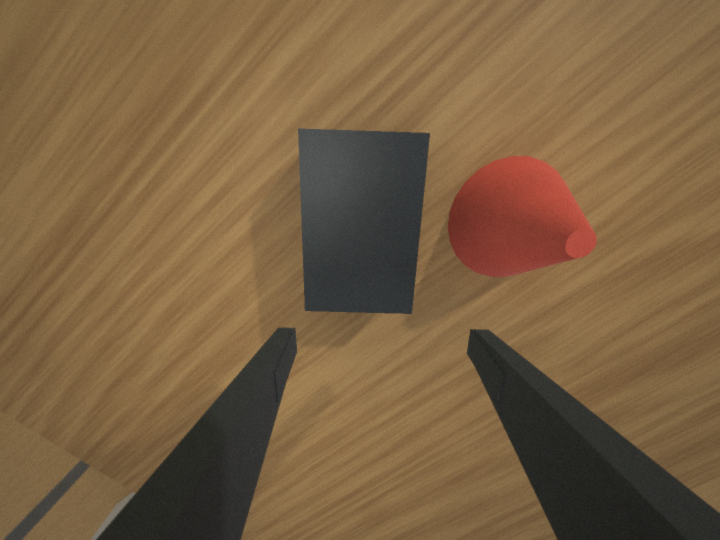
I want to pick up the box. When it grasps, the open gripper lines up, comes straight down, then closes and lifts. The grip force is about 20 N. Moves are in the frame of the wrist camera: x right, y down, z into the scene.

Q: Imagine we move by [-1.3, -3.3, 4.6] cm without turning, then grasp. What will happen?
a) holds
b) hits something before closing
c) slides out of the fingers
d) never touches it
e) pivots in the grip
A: a

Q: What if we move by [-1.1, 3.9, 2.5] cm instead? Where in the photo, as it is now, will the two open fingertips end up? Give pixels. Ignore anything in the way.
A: [287, 403] and [428, 404]

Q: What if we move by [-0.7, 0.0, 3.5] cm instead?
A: [298, 323] and [431, 324]

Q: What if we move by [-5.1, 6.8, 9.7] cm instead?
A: [258, 397] and [352, 397]

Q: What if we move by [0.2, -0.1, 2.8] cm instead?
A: [312, 323] and [451, 324]
